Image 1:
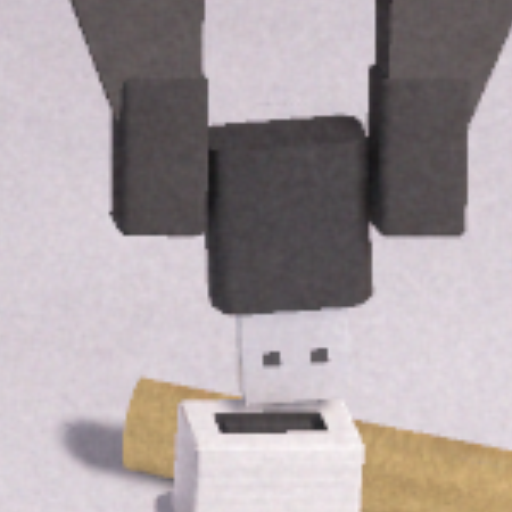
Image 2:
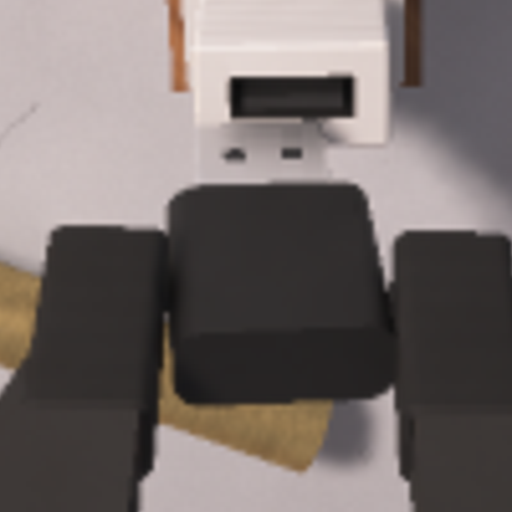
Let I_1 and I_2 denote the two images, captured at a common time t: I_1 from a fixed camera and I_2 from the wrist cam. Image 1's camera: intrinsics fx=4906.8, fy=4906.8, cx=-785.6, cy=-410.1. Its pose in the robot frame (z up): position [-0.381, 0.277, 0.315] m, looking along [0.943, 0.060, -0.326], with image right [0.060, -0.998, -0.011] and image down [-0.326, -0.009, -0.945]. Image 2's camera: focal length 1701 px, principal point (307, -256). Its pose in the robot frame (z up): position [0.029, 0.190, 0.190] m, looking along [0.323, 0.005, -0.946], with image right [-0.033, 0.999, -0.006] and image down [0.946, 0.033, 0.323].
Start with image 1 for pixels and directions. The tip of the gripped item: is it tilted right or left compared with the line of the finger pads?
right

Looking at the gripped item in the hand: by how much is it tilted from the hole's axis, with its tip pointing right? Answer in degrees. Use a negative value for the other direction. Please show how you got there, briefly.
Tip at (294, 393)
30 mm back along its center line: (284, 152)
If it were straight, that would be at (311, 151)
The difference has a component of 26.9 px left
At about 9.27 px/mm, that's 26.9 / 9.27 = 2.9 mm
Its back end leans asin(2.9 / 30) = 6° that way, so its tip points right
So: +6

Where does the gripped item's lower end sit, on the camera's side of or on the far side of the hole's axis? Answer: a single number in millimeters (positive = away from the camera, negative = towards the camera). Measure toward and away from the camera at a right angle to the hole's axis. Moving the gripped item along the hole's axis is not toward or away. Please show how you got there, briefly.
Image 1: tip at (294, 393), hole at (270, 422)
Image 2: tip at (258, 142), hole at (292, 98)
Let g be the gap along the axis, d the offset away from image 1's camera, and s the offset to the right in image 1
s ≈ 2.4 mm
In image 1 it looks 3.5 mm out along the axis: 0.88 g + 0.47 d = 3.5
In image 2 it looks 4.2 mm out along the axis: 0.51 g + 0.85 d - 0.15 s = 4.2
Solving: g = 1.6 mm, d = 4.4 mm
So: +4.4

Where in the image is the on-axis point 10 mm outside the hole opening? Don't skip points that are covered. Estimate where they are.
(275, 342)

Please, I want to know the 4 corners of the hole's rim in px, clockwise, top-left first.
(211, 412), (320, 411), (329, 432), (219, 433)

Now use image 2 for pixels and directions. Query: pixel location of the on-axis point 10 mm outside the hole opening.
(291, 155)

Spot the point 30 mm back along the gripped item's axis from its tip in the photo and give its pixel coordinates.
(283, 346)

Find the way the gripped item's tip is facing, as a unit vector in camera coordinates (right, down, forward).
[-0.09, -0.32, 0.94]

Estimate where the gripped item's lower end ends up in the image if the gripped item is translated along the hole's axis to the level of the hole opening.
(258, 132)

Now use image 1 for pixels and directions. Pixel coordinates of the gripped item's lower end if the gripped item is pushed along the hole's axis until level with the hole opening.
(293, 405)

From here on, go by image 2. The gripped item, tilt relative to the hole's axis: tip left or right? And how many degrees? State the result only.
left, 6 degrees

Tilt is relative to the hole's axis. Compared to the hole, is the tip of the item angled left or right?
Left.
